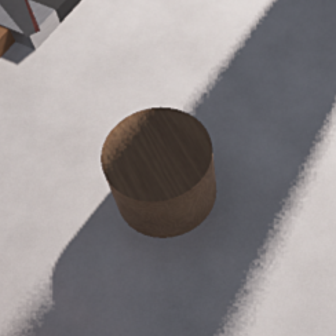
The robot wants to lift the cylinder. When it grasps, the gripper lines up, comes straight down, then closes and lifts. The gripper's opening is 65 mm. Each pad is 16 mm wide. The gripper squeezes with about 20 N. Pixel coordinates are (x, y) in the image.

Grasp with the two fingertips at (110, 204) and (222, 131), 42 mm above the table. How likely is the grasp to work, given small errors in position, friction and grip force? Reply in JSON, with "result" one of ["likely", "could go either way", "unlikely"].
{"result": "could go either way"}
